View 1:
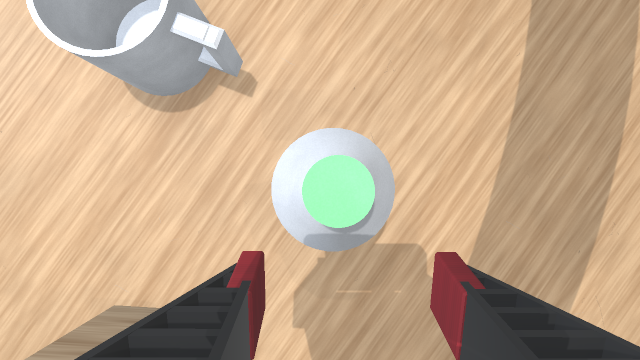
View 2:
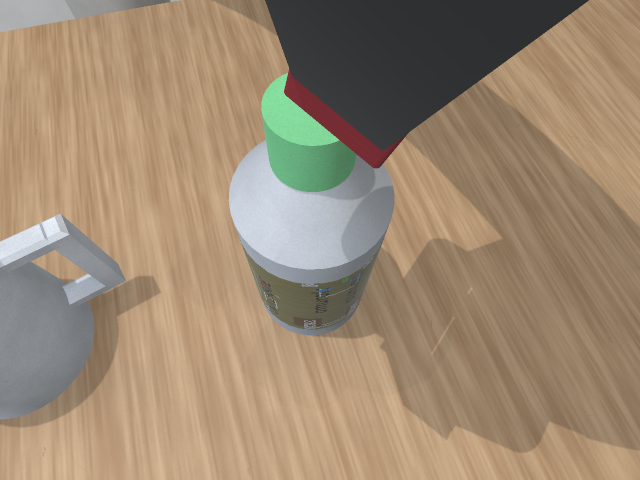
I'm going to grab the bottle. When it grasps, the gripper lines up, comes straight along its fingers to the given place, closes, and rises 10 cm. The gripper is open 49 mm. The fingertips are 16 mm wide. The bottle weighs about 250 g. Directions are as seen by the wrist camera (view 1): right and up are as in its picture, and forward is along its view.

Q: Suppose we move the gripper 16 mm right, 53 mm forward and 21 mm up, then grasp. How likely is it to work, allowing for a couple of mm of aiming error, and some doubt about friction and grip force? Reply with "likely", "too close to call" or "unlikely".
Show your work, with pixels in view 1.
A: Open fingertips: (320, 198) and (433, 199)
Their height above the table: 129 mm
Way in: a finger hits the bottle at (319, 222).
Answer: unlikely
